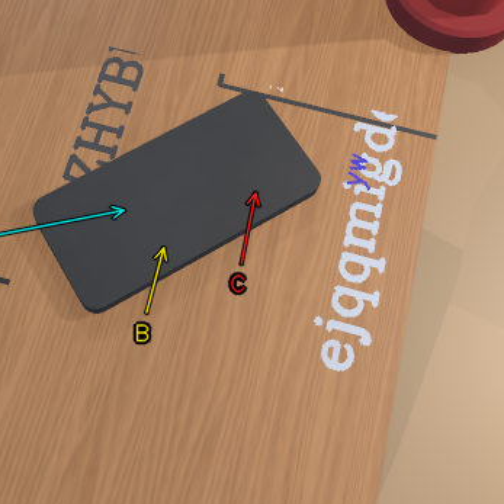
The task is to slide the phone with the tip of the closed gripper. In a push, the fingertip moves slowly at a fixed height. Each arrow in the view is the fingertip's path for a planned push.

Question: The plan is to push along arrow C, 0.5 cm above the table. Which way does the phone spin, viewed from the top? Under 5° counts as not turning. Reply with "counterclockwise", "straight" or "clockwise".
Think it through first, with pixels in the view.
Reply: The push goes from (241, 264) to (255, 193).
In the view, it goes mostly up.
The center of mass is at (177, 196).
The push's line passes right of the center of mass.
Pushing up, right of the center of mass, turns it counterclockwise.
Answer: counterclockwise
